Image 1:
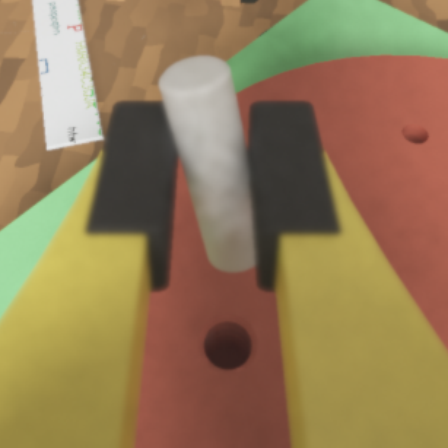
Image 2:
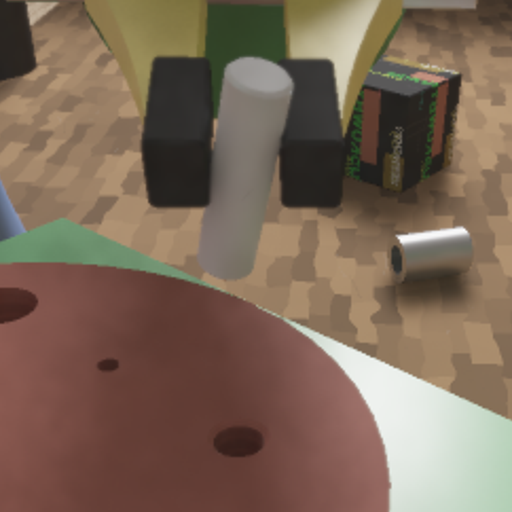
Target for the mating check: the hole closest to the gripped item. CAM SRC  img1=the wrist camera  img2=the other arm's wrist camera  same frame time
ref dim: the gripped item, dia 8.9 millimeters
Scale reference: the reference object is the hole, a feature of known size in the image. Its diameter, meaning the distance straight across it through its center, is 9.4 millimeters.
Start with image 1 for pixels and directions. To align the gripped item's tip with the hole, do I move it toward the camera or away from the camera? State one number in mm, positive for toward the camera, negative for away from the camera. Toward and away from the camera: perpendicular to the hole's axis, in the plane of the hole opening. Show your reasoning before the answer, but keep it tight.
Image 1: lower end at (237, 251), hole at (227, 342)
Image 2: lower end at (225, 263), hole at (238, 437)
Let g be the gap along the axis, d the offset away from image 1's camera, and s the offset to the right in image 1
s ≈ 0.8 mm
In image 1 it looks 12.8 mm out along the axis: 0.37 g + 0.93 d - 0.01 s = 12.8
In image 2 it looks 27.3 mm out along the axis: 0.78 g - 0.62 d + 0.07 s = 27.3
Solving: g = 34.9 mm, d = -0.1 mm
So: -0.1

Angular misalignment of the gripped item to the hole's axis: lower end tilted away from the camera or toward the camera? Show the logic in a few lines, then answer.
Lower end at (237, 251)
30 mm back along its center line: (196, 83)
If it were straight, that would be at (245, 116)
The difference has a component of 37.9 px away from the camera
At about 6.06 px/mm, that's 37.9 / 6.06 = 6.3 mm
Its back end leans asin(6.3 / 30) = 12° that way, so its lower end points toward the camera
So: Toward

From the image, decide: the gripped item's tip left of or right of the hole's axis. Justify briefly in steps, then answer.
Lower end at (237, 251), hole at (227, 342)
Gap along the axis ≈ 34.6 mm
Pushed straight in, it lands at (232, 344)
Its miss has a component of 4.3 px right
Scale that way ≈ 5.23 px/mm
Offset = 4.3 / 5.23 = 0.8 mm
So: Right
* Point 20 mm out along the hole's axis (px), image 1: (230, 294)
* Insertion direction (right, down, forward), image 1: [0.00, 0.70, 0.72]
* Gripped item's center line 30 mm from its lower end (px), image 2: (257, 85)
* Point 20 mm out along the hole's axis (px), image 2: (234, 343)
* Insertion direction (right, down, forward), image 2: [-0.03, 0.76, 0.65]
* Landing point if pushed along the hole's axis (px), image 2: (234, 436)

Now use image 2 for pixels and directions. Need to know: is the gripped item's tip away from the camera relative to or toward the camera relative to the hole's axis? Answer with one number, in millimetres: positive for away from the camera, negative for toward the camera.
0.3

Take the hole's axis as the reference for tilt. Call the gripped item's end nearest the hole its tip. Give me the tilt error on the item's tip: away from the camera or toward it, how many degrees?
Away from the camera, 14°

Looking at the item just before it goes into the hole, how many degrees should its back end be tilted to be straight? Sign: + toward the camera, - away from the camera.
-14°
